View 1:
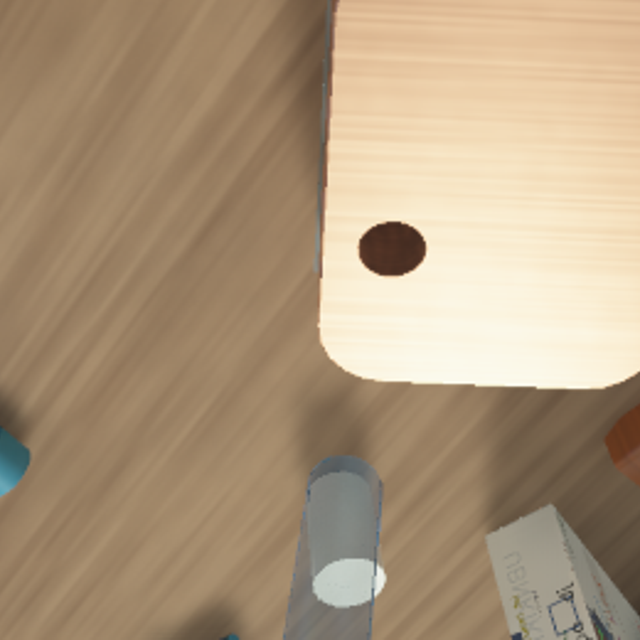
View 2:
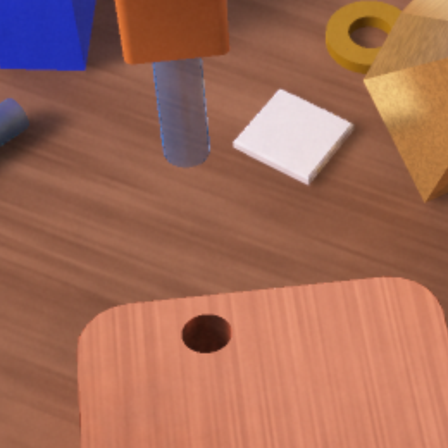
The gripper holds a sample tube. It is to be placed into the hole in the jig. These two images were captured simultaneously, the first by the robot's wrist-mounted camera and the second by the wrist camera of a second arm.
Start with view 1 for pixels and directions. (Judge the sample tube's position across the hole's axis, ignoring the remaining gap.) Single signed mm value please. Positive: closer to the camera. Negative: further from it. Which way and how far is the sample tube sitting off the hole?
0.9
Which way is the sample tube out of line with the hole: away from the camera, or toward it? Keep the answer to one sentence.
It is out of line toward the camera.
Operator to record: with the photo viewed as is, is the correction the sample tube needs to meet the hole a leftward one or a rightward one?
Rightward
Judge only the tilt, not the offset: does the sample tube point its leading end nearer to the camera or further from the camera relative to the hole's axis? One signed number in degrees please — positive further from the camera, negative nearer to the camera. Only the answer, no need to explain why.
1
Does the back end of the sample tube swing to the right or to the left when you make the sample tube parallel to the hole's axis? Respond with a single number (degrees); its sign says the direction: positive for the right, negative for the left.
6
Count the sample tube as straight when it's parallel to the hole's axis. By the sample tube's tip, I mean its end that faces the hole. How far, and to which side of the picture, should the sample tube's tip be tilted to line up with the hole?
6° to the left
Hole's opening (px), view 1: [392, 249]
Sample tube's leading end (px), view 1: [346, 479]
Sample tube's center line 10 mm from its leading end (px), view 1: [337, 549]
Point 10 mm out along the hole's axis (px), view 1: [394, 290]
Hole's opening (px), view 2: [206, 333]
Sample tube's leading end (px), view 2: [187, 154]
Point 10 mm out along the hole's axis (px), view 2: [203, 303]
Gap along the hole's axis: 46.1 mm
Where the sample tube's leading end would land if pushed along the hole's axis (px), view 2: [204, 307]
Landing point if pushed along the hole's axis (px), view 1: [345, 246]
